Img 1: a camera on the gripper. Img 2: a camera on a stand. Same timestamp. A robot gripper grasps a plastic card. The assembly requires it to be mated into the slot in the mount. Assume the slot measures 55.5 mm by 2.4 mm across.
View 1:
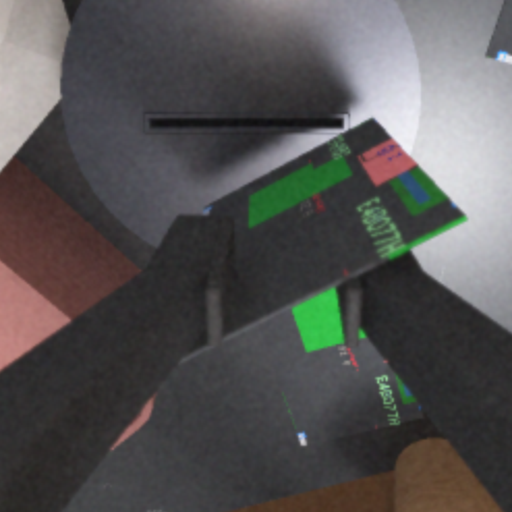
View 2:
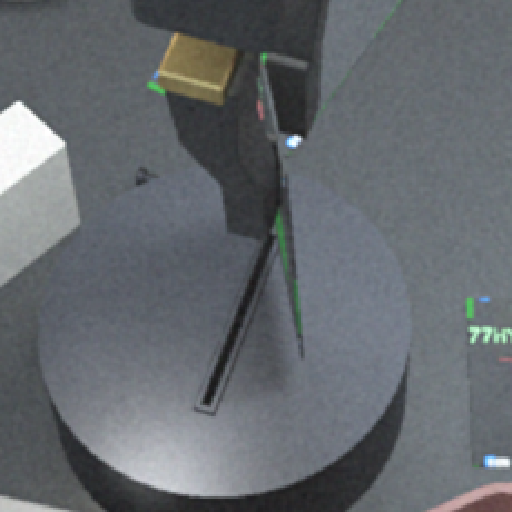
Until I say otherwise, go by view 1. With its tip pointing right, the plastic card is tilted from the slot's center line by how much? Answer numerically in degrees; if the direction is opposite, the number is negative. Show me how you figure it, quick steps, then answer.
Tip at (287, 163)
50 mm back along its center line: (298, 221)
If it were straight, that would be at (290, 232)
The difference has a component of 7.7 px right
At about 4.72 px/mm, that's 7.7 / 4.72 = 1.6 mm
Its rear end leans asin(1.6 / 50) = 2° that way, so its tip points left
Final answer: -2
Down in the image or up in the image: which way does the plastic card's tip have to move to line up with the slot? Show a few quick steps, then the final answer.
Tip at (287, 163), slot at (246, 123)
Gap along the axis ≈ 8.0 mm
Pushed straight in, it lands at (287, 155)
Its miss has a component of 32.0 px down in the image
Scale that way ≈ 3.37 px/mm
Offset = 32.0 / 3.37 = 9.5 mm
Final answer: up
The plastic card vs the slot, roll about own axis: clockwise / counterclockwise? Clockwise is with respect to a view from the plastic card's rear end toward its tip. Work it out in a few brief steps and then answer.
Across its tip, its midline runs from (209, 205) to (369, 120)
Matched to the slot, that would run from (196, 164) to (377, 162)
So it's rolled about 28° counterclockwise
Final answer: counterclockwise
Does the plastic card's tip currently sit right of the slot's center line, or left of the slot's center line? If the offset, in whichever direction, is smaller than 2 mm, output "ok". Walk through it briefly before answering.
Tip at (287, 163), slot at (246, 123)
Gap along the axis ≈ 8.0 mm
Pushed straight in, it lands at (287, 155)
Its miss has a component of 40.5 px right
Scale that way ≈ 3.44 px/mm
Offset = 40.5 / 3.44 = 11.8 mm
Final answer: right
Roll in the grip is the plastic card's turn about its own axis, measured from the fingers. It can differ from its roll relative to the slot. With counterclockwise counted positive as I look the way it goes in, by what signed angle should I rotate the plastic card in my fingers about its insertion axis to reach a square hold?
-28°
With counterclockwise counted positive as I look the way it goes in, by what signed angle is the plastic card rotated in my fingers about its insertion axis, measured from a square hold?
28°
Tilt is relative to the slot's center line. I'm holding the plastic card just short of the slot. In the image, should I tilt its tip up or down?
Up
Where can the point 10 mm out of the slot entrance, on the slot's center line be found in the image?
(244, 132)
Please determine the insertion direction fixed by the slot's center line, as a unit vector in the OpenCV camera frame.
[0.00, -0.40, 0.92]
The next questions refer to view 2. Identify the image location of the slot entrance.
(240, 316)
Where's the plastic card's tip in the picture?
(285, 275)
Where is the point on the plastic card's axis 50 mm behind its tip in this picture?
(275, 170)
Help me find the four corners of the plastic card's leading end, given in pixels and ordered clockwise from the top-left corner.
(268, 200), (271, 200), (303, 355), (300, 355)
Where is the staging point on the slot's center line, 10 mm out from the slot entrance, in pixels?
(238, 298)
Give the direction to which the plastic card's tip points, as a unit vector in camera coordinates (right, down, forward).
[0.02, 0.65, 0.76]
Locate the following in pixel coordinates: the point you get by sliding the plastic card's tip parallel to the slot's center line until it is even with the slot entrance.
(286, 289)
